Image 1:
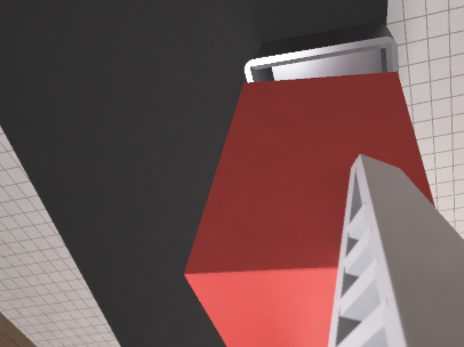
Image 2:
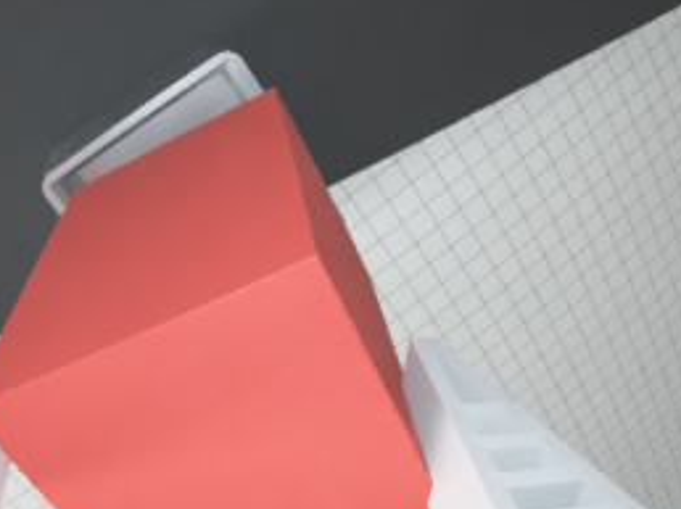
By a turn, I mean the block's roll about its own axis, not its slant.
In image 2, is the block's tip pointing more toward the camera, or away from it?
Away

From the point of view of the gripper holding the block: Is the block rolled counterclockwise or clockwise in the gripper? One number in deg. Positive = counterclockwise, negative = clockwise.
28

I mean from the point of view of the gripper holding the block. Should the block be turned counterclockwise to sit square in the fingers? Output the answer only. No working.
No
